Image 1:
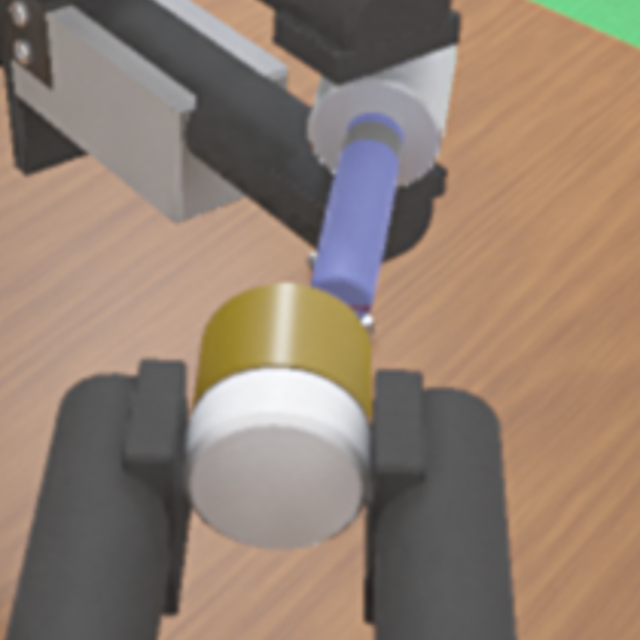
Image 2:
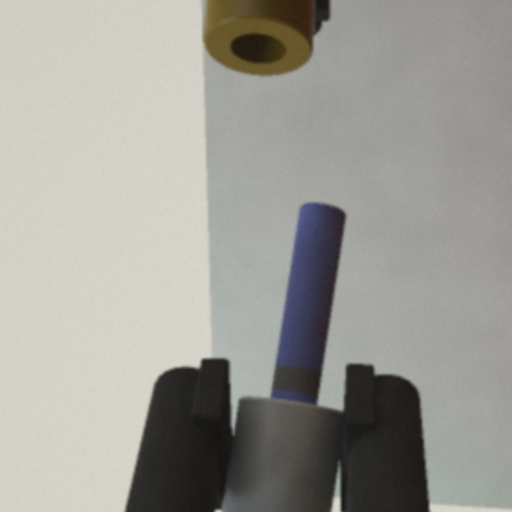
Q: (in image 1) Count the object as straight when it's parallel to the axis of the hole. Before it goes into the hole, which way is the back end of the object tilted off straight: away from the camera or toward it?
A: The back end is tilted 7° toward the camera.
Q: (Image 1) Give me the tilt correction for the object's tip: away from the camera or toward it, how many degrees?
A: Toward the camera, 7°
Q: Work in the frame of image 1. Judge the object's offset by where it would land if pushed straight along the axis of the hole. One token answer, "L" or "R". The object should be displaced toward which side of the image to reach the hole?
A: L
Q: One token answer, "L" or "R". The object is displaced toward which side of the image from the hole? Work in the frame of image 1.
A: R
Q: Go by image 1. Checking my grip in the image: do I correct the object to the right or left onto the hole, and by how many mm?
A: Left, 6.4 mm
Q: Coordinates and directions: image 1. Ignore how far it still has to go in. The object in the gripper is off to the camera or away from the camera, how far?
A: Away from the camera, 13.0 mm.
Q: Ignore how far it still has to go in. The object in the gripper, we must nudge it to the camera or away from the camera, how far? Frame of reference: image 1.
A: To the camera, 13.0 mm.
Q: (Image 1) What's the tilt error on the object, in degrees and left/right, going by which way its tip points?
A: 6° left
